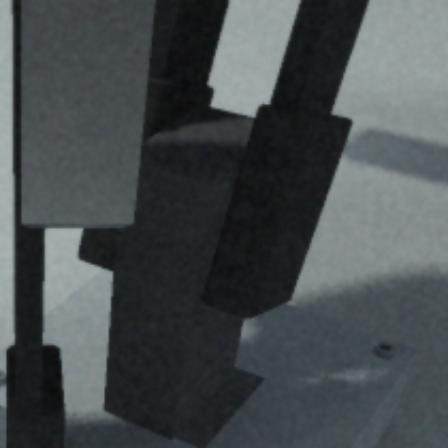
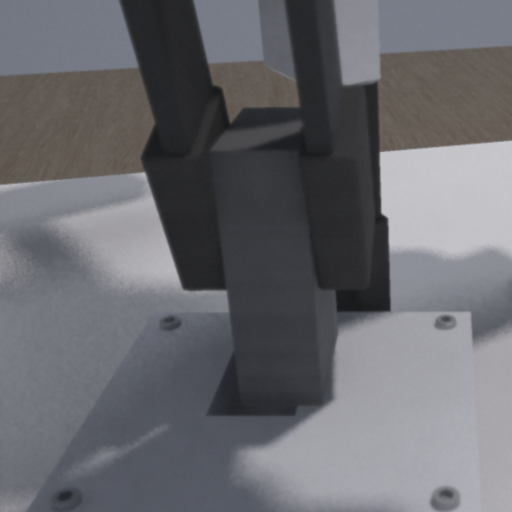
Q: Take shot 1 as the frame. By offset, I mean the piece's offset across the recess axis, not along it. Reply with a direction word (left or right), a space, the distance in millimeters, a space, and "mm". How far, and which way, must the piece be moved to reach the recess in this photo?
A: right 5.6 mm
